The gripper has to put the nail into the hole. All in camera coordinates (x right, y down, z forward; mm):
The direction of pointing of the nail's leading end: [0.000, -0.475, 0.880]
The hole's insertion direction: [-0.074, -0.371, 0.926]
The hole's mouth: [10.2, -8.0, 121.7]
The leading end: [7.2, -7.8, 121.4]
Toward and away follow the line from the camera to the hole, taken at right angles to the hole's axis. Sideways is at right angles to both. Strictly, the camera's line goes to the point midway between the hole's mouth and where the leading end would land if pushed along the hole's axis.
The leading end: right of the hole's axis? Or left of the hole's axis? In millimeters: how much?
Left, 3 mm
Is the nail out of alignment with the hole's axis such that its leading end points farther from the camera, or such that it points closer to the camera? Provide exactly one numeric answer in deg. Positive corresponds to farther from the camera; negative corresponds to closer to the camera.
-4
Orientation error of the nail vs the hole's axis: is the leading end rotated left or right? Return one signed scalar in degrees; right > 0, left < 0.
7
